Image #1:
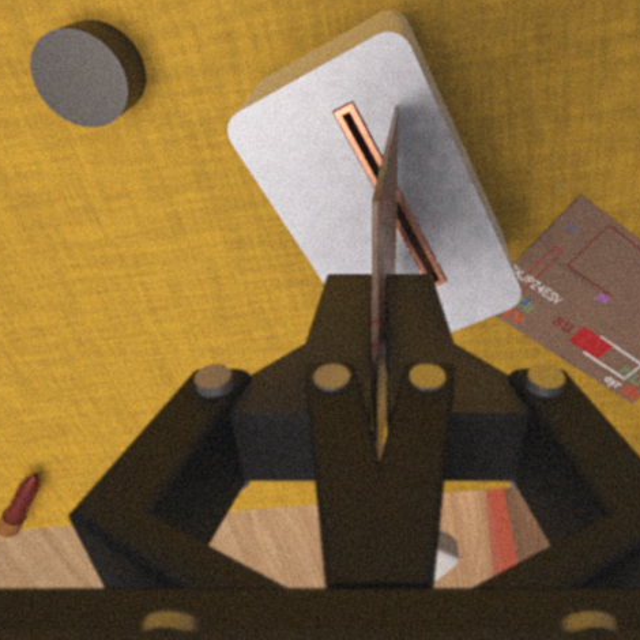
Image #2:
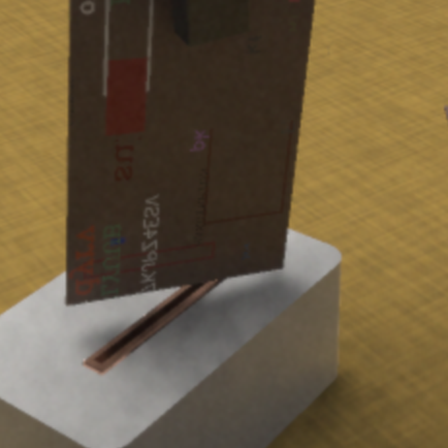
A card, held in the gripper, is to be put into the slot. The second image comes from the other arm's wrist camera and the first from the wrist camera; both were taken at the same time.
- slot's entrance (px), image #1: x=394, y=204
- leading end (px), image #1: x=395, y=210
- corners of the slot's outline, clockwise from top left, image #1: x=341, y=115, x=349, y=111, x=440, y=280, x=432, y=283
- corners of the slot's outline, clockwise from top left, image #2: x=93, y=359, x=247, y=242, x=255, y=245, x=101, y=364
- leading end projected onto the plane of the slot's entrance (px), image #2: x=179, y=299
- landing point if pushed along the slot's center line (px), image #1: x=395, y=204
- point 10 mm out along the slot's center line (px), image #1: x=394, y=220
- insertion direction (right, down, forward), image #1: [0.02, -0.56, 0.83]
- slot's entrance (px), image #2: x=179, y=299
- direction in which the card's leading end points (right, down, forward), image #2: [-0.08, 0.87, 0.48]

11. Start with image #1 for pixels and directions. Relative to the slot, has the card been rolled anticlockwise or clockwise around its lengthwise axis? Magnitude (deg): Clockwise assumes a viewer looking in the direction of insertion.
27° clockwise
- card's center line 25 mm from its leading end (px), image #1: x=391, y=241

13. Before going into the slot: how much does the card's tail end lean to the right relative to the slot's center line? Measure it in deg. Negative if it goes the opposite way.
-2

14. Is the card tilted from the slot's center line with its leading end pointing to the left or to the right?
right
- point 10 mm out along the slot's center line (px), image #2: x=177, y=263

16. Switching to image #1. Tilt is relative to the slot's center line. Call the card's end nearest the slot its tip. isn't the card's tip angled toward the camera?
no
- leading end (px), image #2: x=178, y=286
